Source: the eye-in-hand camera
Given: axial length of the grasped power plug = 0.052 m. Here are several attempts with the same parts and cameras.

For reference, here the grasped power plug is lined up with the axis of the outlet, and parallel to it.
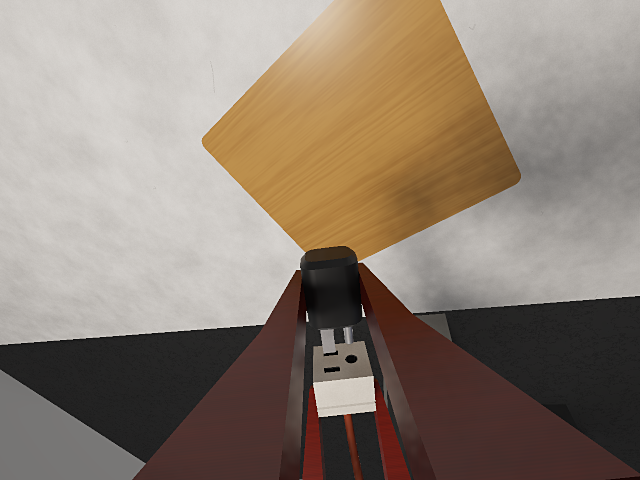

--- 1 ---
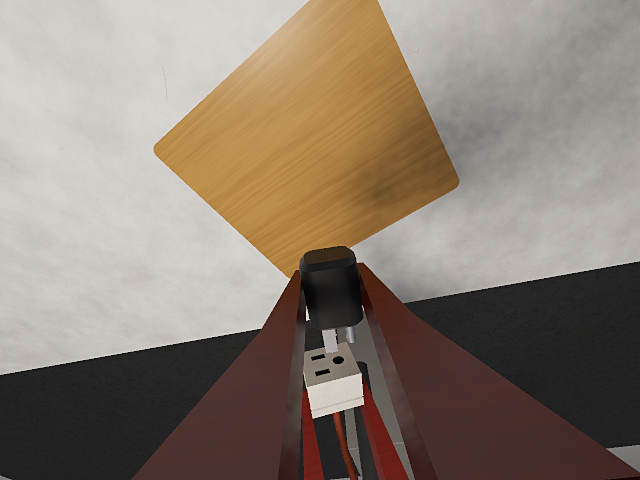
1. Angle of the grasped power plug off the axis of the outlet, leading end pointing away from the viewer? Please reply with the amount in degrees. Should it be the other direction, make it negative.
0
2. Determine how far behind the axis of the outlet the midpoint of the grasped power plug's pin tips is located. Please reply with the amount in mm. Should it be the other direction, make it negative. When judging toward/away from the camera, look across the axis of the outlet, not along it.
-8
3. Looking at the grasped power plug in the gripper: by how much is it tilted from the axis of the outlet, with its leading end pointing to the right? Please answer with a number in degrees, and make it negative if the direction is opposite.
2
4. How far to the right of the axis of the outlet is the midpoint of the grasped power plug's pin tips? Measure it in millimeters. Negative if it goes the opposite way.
8
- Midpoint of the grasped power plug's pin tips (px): (340, 342)
